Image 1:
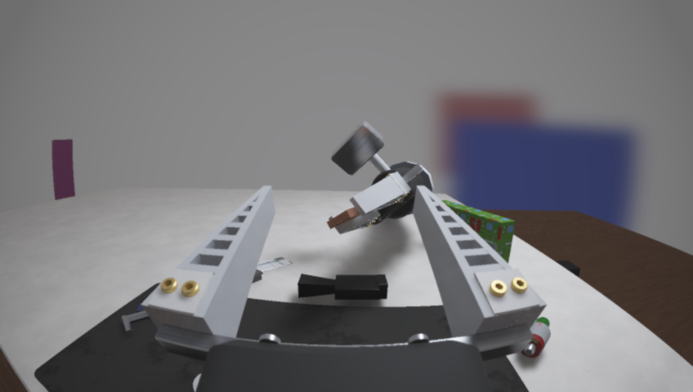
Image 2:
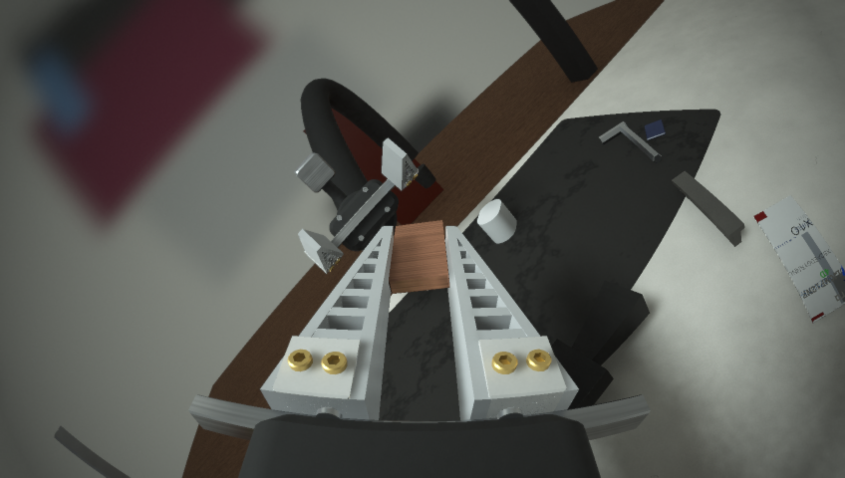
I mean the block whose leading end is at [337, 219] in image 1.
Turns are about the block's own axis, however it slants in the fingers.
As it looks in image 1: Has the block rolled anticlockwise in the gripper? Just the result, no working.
no
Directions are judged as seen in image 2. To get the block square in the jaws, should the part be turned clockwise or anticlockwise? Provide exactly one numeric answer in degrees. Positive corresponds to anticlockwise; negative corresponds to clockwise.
-9
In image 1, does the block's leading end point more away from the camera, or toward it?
toward
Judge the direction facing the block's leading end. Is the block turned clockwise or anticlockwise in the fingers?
clockwise
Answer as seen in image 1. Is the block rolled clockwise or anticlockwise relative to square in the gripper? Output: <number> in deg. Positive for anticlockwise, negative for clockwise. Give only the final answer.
-9
